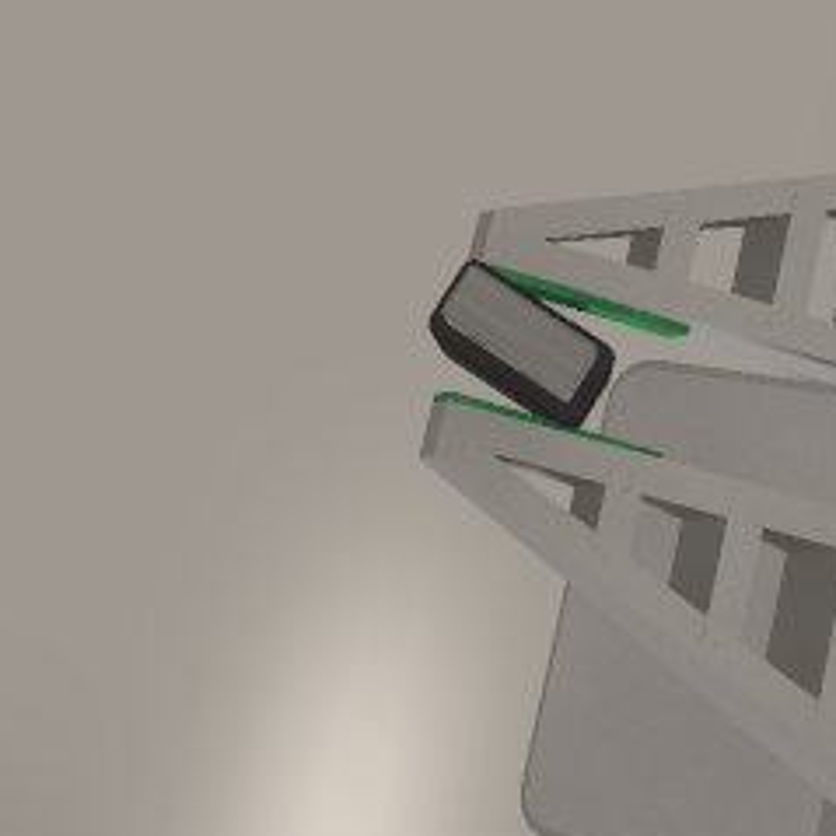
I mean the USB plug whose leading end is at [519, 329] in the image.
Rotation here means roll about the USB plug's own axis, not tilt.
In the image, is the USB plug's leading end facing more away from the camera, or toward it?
Toward
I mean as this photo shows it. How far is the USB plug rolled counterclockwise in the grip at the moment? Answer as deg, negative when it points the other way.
-19.5
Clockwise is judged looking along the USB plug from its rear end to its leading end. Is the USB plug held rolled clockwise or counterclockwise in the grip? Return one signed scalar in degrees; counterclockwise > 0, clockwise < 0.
19.5
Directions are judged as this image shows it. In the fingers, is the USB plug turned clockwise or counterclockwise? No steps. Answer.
Clockwise
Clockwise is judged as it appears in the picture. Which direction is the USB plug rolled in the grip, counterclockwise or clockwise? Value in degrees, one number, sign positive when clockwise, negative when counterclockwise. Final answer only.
19.5
